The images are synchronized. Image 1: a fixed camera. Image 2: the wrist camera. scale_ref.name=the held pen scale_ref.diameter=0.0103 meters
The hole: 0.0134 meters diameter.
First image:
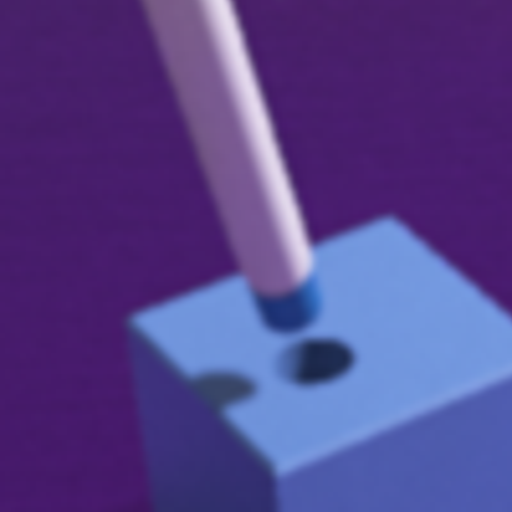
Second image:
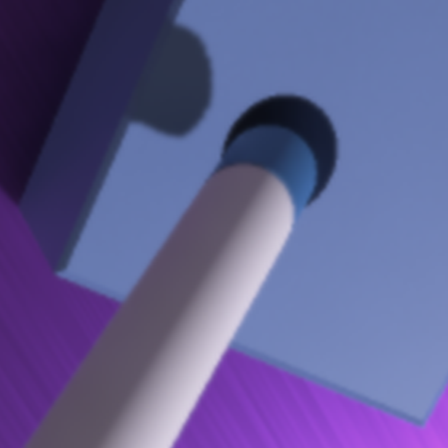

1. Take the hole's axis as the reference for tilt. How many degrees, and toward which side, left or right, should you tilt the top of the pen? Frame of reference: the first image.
6 degrees, right
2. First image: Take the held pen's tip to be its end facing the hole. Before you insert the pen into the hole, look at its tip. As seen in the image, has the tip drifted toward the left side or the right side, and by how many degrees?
The right side, 6 degrees
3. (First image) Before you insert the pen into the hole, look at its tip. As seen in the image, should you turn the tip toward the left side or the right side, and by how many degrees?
The left side, 6 degrees
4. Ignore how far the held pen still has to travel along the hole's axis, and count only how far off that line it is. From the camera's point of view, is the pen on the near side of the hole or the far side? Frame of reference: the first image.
The near side.
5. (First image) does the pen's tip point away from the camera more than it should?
yes
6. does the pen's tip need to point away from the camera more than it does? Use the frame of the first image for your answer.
no
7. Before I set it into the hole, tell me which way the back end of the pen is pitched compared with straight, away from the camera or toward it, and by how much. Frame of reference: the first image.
Toward the camera by 24°
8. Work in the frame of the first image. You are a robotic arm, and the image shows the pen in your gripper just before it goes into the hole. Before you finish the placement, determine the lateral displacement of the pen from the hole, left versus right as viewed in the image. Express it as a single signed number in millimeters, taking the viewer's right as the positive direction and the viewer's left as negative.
-2.5 mm
